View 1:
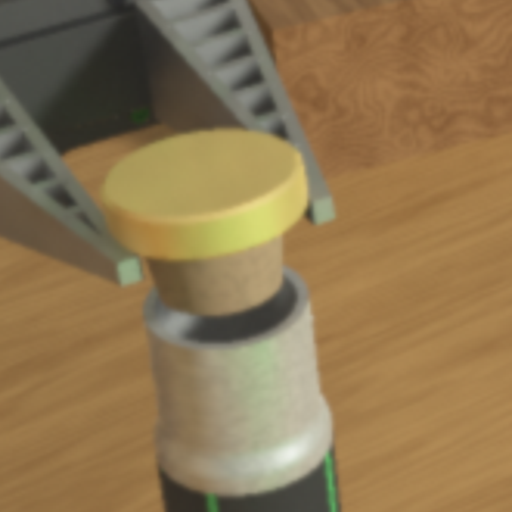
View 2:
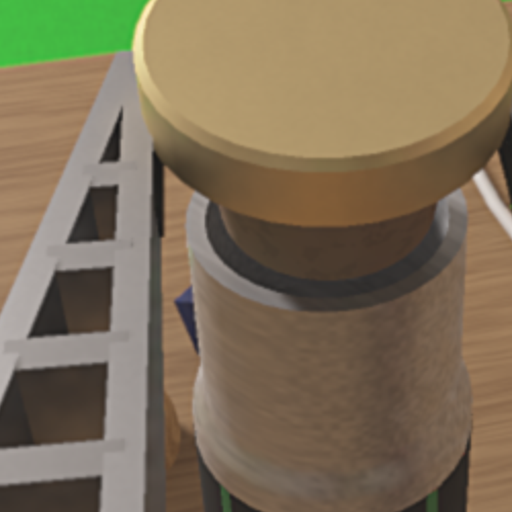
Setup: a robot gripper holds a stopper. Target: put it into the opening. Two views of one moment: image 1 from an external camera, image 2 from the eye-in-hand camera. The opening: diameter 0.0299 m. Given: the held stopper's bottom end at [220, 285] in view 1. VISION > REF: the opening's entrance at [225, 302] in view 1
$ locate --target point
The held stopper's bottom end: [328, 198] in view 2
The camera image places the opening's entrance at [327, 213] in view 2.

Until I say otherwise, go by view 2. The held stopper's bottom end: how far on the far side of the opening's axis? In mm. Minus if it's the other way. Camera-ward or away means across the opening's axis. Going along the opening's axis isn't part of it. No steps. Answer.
-1.4
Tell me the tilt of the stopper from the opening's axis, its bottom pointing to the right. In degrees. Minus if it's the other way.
-1
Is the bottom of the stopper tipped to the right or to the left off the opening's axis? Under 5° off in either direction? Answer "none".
none
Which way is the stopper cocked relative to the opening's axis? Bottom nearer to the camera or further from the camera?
further
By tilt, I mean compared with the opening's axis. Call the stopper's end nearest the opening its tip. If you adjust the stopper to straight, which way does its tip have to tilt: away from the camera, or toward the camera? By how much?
Toward the camera, 6 degrees
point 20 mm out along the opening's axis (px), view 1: [215, 220]
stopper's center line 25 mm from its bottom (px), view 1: [201, 175]
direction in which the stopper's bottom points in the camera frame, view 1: [0.10, 0.84, 0.53]
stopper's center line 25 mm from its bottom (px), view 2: [326, 36]
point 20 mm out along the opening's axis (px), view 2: [322, 78]
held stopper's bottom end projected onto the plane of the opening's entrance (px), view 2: [329, 220]
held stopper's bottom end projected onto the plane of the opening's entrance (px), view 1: [222, 299]
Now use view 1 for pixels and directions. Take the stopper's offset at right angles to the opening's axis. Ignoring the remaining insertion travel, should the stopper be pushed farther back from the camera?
No.
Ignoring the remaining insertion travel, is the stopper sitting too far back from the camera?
Yes.
